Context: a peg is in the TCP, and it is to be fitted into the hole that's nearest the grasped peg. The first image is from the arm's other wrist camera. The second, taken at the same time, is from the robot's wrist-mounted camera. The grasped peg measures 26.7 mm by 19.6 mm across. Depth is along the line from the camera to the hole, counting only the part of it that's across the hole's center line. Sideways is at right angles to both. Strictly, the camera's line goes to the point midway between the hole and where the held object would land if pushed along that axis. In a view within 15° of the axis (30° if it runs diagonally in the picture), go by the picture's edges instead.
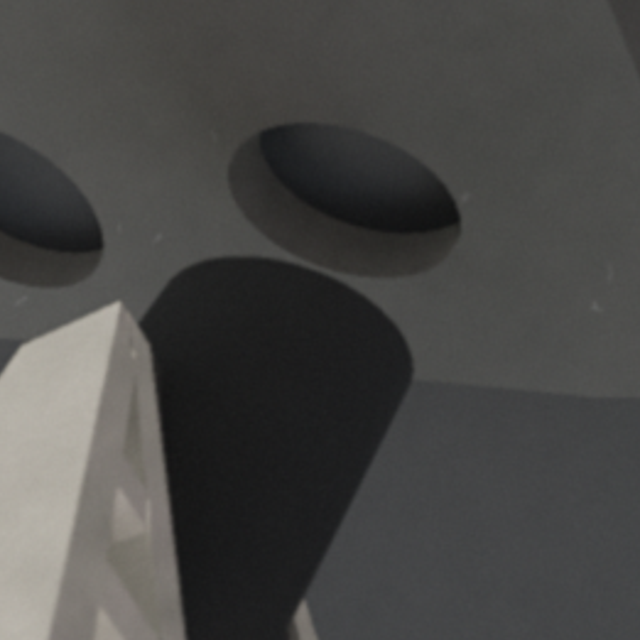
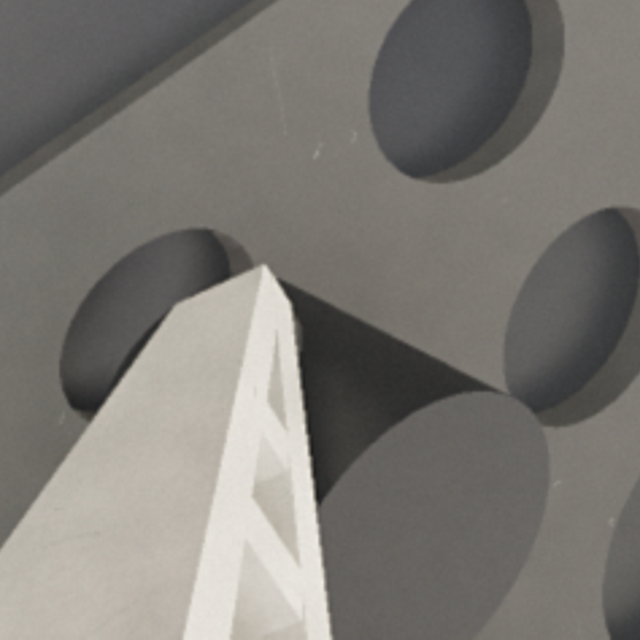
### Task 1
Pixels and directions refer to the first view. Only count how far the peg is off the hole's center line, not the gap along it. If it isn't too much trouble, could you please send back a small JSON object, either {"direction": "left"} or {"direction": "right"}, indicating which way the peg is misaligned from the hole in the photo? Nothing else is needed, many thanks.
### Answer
{"direction": "right"}
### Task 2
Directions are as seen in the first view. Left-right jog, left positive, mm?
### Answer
2.6 mm
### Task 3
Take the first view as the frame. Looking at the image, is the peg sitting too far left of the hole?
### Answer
No
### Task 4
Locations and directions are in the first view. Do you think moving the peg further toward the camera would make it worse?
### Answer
Yes
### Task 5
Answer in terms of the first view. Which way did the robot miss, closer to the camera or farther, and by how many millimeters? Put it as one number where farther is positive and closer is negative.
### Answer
-2.5 mm
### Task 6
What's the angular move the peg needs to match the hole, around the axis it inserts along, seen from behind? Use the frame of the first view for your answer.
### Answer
2 degrees clockwise
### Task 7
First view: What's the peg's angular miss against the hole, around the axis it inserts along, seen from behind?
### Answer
2 degrees counterclockwise
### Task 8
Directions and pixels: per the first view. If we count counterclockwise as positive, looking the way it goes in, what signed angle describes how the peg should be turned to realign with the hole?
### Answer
-2°
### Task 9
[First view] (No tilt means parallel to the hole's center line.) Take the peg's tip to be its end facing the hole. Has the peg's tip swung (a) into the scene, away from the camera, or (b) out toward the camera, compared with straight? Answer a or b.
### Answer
a
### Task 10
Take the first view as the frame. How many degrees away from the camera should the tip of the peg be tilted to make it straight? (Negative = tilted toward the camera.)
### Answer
-4°
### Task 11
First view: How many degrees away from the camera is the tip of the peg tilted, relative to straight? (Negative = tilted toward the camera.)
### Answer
4°
